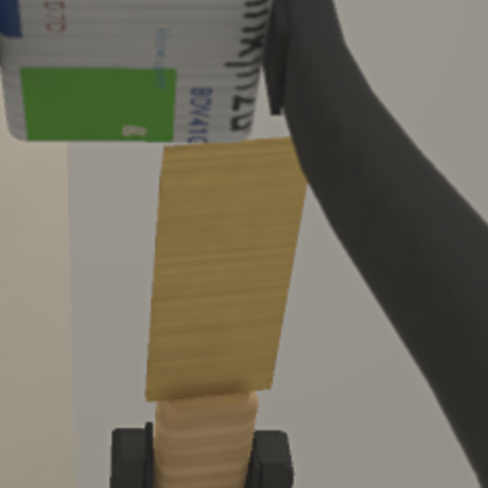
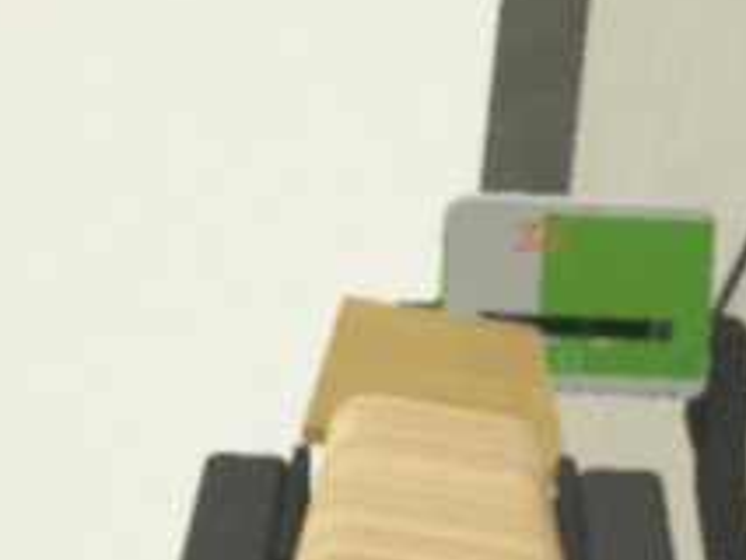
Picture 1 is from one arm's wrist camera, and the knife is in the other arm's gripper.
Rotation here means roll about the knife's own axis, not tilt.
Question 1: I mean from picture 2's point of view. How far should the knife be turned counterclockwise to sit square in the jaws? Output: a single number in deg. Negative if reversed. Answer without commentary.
8
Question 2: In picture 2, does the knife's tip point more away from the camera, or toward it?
away
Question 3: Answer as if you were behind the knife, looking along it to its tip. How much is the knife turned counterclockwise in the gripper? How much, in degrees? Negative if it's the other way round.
-8
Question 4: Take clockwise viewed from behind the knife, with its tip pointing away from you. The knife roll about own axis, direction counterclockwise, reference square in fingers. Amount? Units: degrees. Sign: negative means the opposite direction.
-8
